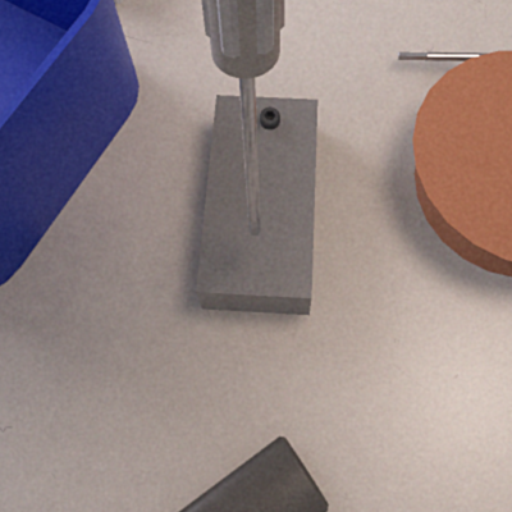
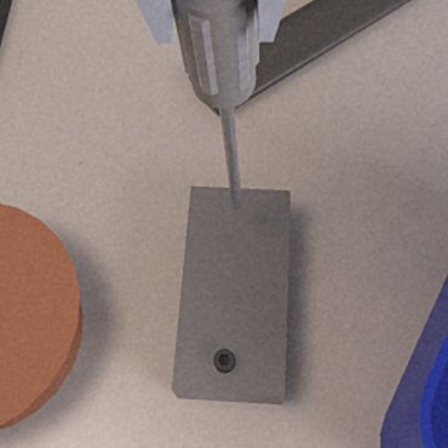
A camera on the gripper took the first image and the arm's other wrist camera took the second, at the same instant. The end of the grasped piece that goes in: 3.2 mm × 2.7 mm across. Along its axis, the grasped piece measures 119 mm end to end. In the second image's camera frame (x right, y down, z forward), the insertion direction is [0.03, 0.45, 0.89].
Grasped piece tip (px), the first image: (254,231)
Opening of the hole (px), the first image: (269,115)
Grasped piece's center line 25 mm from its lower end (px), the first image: (252,189)
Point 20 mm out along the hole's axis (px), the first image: (269,83)
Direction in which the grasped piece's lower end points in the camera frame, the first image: [0.01, 0.55, 0.84]
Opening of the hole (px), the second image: (224,359)
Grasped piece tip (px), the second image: (237,205)
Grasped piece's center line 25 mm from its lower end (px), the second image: (234,177)
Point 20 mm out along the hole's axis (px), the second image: (221,345)
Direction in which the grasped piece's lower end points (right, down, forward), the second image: [0.03, 0.38, 0.92]
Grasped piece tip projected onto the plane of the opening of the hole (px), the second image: (238,221)
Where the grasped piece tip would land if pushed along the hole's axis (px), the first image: (256,246)
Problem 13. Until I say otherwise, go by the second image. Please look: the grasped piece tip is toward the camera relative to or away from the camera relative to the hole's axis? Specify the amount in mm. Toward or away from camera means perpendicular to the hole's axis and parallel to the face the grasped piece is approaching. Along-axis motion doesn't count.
41 mm away
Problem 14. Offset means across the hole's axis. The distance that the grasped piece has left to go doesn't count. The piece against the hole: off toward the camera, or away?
away
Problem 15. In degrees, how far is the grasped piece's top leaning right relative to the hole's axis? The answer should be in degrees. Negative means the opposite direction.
-1
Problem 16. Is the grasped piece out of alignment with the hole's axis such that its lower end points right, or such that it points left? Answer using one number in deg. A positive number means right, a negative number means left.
1
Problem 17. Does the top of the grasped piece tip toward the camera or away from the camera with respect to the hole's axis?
Toward
